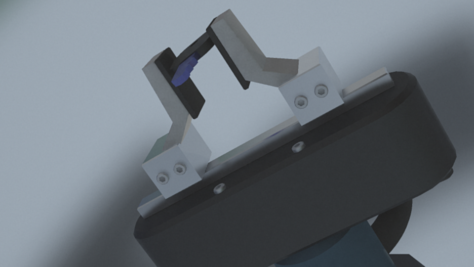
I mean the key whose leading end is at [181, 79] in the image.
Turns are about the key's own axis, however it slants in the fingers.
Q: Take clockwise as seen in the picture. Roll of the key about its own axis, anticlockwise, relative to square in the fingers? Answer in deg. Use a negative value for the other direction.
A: 8

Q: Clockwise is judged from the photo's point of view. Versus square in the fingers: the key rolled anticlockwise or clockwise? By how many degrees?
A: anticlockwise, 8°

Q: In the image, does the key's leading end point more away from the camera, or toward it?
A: toward

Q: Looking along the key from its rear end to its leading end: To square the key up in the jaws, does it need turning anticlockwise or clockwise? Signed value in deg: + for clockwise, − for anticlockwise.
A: -8
